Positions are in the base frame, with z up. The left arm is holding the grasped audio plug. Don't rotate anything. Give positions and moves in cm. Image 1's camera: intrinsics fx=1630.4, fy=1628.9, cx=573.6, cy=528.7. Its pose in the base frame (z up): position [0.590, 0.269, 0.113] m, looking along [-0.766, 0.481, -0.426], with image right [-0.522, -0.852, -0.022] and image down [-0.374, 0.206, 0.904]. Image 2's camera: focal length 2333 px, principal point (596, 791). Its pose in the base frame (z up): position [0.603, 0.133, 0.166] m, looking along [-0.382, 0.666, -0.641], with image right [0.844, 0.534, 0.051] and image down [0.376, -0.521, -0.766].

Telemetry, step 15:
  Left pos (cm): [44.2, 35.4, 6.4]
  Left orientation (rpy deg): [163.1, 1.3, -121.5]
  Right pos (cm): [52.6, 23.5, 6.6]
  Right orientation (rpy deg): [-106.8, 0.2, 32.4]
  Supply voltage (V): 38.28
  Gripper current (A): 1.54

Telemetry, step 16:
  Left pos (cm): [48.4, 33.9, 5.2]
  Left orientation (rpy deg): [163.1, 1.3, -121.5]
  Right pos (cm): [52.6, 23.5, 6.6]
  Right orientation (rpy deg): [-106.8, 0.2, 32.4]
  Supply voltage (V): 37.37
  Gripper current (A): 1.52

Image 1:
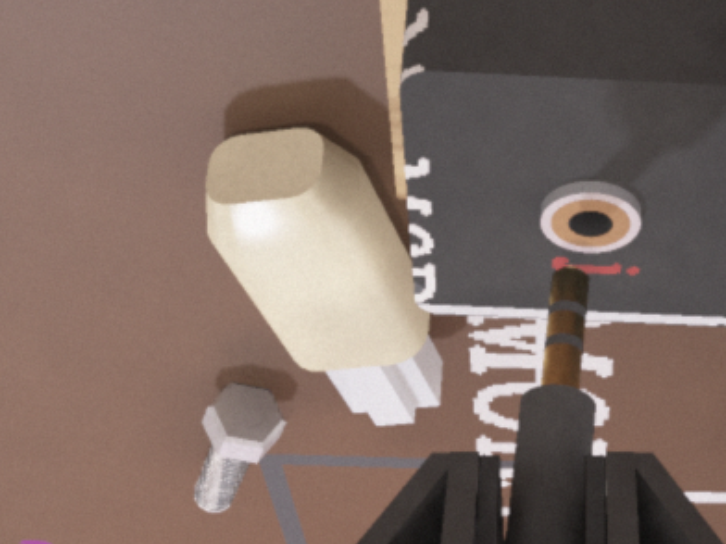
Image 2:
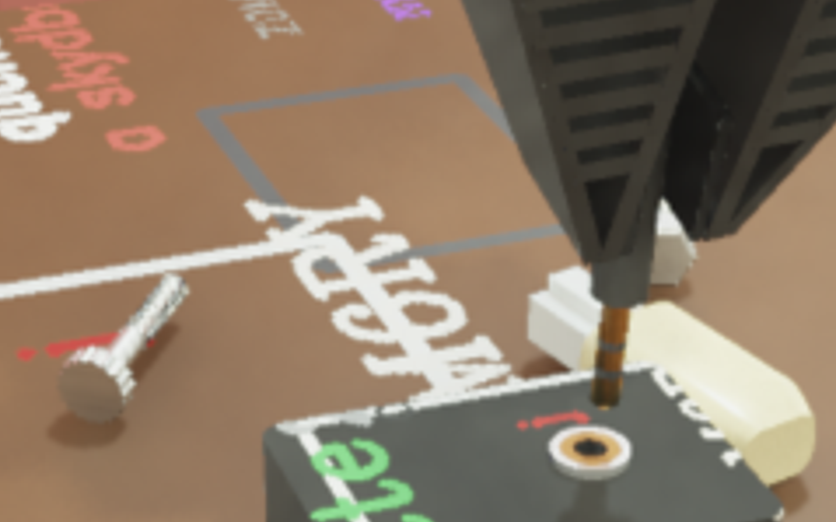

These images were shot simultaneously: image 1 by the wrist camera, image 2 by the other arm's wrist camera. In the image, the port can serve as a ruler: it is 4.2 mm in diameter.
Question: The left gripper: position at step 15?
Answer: [44.2, 35.4, 6.4]
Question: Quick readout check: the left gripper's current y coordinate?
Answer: 33.9 cm
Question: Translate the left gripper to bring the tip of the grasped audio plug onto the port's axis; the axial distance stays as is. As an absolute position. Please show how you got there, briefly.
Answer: Now at [48.4, 33.9, 5.2]
Move by [0.0, -0.2, 0.0]
x: 48.4 + 0.0 = 48.4
y: 33.9 - 0.2 = 33.7
z: 5.2 + 0.0 = 5.2
=> [48.4, 33.7, 5.2]
